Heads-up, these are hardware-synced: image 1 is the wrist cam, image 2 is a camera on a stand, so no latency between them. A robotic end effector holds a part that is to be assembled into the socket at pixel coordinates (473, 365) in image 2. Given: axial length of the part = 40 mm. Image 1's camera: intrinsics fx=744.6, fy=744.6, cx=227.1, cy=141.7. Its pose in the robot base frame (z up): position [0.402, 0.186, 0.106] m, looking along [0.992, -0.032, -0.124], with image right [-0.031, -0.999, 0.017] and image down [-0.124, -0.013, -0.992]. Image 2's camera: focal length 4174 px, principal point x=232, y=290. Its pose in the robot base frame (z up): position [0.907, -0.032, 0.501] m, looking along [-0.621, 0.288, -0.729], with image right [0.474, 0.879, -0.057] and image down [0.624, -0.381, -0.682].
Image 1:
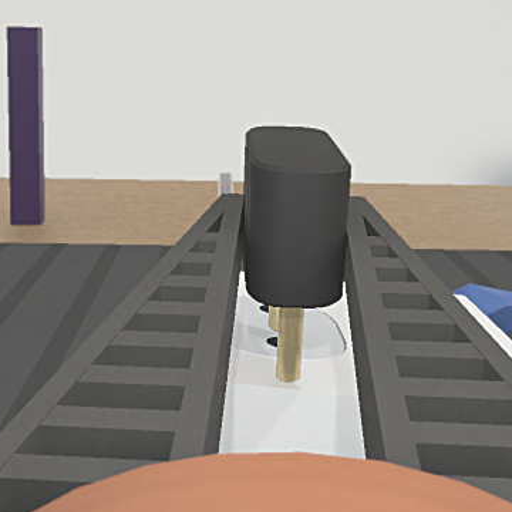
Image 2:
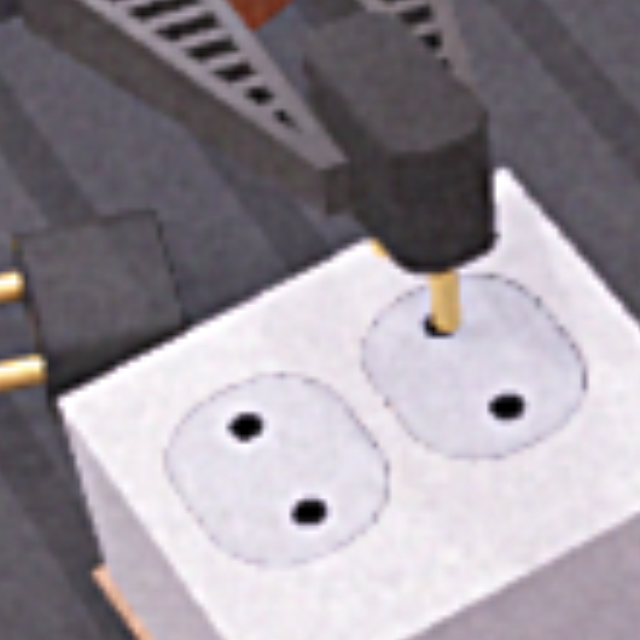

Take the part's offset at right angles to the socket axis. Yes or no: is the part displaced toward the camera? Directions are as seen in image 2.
No

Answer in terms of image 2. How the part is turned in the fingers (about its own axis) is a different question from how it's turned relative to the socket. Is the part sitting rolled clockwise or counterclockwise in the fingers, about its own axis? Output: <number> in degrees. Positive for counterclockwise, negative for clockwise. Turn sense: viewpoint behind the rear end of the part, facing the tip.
6

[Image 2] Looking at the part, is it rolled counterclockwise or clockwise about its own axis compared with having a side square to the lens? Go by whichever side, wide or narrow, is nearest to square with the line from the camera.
counterclockwise

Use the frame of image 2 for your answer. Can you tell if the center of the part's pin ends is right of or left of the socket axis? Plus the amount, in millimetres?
left, 6 mm

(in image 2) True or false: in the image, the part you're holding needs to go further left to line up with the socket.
False

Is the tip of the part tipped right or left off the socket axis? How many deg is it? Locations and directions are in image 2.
left, 3°

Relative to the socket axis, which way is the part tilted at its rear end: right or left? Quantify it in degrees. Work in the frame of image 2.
right, 3°

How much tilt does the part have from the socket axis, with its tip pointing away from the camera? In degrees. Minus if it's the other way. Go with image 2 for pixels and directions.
-7

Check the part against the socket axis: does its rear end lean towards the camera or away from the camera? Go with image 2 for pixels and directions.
away
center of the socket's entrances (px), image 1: x=275, y=325
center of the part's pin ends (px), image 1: x=283, y=351
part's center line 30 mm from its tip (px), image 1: x=291, y=198
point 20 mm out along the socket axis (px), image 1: x=287, y=232
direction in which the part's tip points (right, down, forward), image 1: [-0.03, 0.98, 0.21]
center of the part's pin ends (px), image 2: x=416, y=286
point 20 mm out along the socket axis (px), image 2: x=459, y=277
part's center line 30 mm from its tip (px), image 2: x=399, y=133
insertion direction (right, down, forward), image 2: [0.15, 0.64, 0.75]
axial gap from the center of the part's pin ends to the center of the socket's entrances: 1 mm
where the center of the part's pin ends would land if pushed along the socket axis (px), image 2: x=417, y=292
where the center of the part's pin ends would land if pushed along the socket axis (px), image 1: x=282, y=357
